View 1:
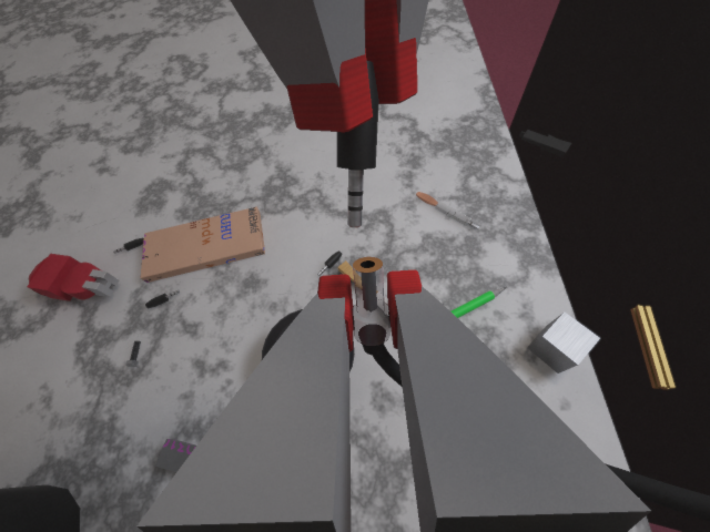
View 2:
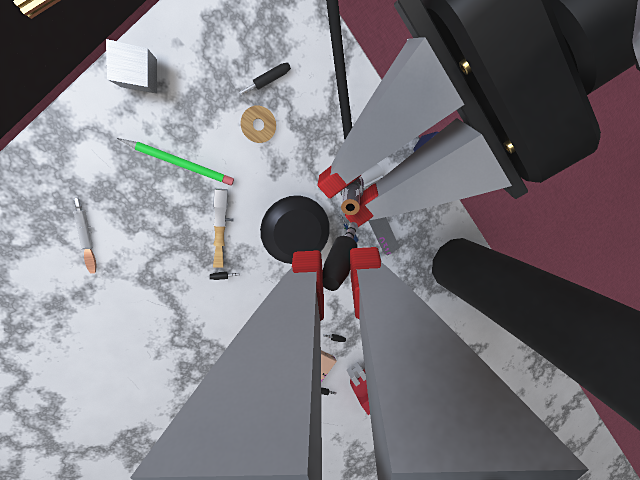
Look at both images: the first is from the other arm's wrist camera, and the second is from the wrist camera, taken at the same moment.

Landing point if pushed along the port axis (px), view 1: (357, 266)

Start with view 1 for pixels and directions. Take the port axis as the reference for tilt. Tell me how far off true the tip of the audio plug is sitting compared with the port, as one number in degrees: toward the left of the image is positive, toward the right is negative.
5.9°

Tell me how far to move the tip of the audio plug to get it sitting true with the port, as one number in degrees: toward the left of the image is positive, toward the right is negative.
-5.9°
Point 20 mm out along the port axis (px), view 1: (362, 190)
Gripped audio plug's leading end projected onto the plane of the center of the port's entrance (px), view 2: (354, 210)
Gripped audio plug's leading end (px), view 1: (354, 226)
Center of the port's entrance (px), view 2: (350, 207)
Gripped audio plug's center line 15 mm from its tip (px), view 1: (356, 162)
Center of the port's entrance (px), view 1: (367, 264)
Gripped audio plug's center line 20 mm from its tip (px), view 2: (341, 255)

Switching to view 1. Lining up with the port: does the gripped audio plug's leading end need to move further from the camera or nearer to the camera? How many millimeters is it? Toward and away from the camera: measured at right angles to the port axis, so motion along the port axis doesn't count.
0 mm

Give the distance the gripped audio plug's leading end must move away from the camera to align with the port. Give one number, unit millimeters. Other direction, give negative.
0

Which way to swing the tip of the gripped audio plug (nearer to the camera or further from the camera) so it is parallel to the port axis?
Further
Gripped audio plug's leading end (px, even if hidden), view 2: (353, 225)
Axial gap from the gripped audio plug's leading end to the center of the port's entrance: 11 mm

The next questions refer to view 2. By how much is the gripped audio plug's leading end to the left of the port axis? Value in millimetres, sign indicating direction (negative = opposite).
-2
